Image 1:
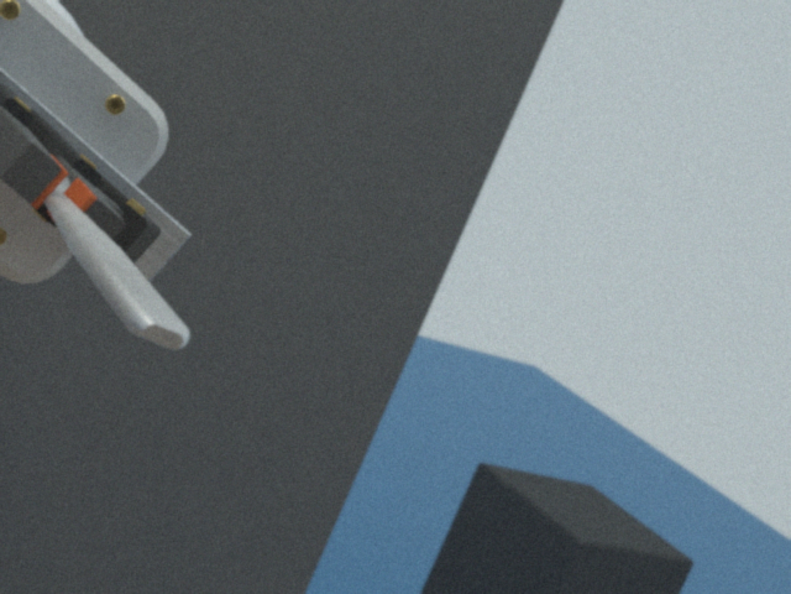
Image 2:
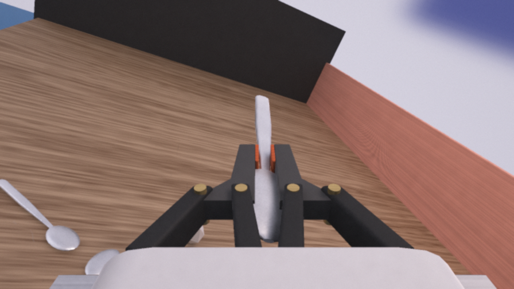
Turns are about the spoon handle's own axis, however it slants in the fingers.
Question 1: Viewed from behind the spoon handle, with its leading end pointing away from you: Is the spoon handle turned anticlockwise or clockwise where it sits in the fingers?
Clockwise
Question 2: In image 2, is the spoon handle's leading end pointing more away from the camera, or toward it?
Away
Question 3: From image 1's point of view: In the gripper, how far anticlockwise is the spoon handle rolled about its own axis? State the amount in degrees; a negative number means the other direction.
16
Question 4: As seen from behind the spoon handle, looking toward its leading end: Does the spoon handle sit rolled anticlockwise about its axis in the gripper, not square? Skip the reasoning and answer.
No
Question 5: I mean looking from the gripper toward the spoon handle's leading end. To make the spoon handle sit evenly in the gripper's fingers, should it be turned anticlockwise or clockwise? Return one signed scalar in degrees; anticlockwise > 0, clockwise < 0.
16
